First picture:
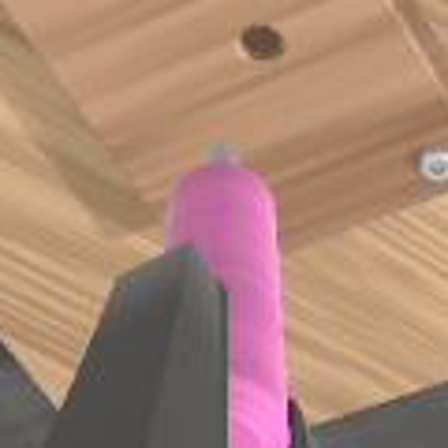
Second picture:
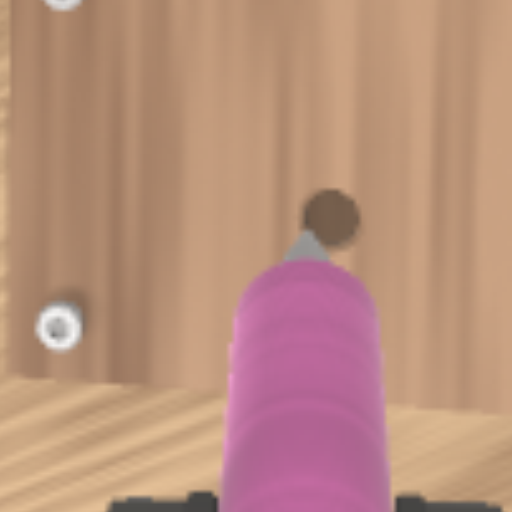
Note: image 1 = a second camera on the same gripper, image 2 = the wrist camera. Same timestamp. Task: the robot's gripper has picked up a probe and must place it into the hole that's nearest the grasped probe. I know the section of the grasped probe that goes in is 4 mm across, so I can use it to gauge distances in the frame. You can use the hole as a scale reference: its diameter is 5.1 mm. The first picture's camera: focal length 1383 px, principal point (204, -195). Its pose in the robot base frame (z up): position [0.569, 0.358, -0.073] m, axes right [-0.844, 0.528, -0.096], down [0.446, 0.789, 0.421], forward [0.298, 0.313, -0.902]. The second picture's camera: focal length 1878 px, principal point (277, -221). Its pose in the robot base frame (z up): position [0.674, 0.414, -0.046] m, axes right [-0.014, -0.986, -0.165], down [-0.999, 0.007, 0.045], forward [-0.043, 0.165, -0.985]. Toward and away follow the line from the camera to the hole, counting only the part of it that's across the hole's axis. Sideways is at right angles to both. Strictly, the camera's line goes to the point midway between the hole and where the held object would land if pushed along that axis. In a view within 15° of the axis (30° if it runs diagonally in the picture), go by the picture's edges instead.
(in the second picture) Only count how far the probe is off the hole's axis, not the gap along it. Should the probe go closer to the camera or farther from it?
Farther
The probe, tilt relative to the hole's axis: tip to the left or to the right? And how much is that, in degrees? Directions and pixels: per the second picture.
left, 12.0°
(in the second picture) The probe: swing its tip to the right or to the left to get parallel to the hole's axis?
right
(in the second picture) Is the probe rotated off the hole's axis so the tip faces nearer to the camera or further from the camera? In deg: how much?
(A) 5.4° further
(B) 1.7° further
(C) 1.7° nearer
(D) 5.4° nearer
D
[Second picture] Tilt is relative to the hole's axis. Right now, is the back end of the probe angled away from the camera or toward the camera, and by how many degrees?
Away from the camera, 5.4 degrees
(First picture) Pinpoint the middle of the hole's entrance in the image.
(260, 45)
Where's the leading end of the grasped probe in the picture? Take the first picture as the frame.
(221, 142)
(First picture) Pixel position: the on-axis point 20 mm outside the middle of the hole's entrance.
(249, 151)
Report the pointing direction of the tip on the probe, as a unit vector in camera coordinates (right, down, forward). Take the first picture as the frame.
[0.02, -0.22, 0.98]
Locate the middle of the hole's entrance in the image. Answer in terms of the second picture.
(331, 219)
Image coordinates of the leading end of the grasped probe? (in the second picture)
(307, 232)
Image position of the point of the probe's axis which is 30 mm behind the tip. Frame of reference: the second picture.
(305, 438)
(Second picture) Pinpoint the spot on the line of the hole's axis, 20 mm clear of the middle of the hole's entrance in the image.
(297, 287)
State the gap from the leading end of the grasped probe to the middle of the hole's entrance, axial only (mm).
16.9 mm
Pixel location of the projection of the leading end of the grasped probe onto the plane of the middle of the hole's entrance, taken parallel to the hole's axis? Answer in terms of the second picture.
(334, 180)
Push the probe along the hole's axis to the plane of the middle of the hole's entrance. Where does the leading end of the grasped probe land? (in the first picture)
(233, 54)
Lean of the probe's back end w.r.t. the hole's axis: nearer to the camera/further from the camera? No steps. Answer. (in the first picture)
nearer
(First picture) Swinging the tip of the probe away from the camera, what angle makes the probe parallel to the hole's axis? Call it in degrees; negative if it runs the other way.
-12.7
